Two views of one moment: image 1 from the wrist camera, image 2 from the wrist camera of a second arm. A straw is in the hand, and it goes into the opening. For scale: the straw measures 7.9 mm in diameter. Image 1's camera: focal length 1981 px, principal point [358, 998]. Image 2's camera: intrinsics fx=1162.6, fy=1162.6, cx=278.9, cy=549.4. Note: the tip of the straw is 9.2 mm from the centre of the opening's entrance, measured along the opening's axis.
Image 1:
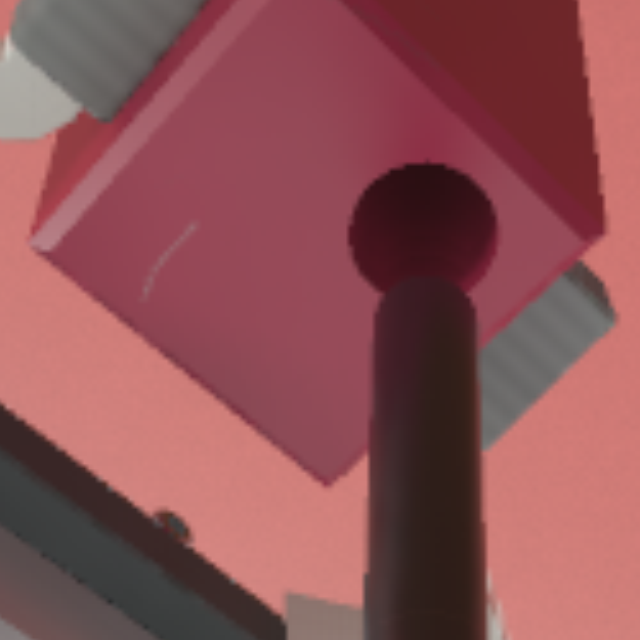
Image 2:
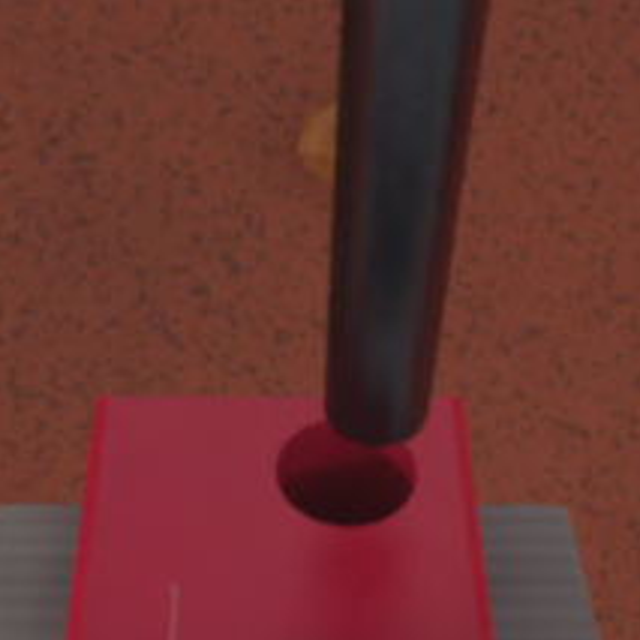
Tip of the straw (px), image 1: [425, 324]
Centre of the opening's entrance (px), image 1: [423, 236]
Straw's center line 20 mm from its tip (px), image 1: [425, 473]
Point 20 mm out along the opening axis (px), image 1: [423, 371]
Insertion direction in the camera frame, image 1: [0.02, -0.74, 0.67]
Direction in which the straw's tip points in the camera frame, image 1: [0.02, -0.74, 0.67]
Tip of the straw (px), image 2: [375, 407]
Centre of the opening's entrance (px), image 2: [346, 470]
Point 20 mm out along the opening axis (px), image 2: [359, 281]
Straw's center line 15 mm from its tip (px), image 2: [391, 247]
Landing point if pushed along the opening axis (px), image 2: [368, 485]
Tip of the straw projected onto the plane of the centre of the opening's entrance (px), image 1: [425, 265]
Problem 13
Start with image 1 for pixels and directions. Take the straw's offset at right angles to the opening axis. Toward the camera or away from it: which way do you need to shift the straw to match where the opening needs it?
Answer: Toward
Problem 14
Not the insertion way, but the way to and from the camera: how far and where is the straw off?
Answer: 2 mm too far from the camera
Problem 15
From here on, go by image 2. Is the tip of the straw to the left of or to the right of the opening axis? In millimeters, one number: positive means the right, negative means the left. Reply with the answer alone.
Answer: +2
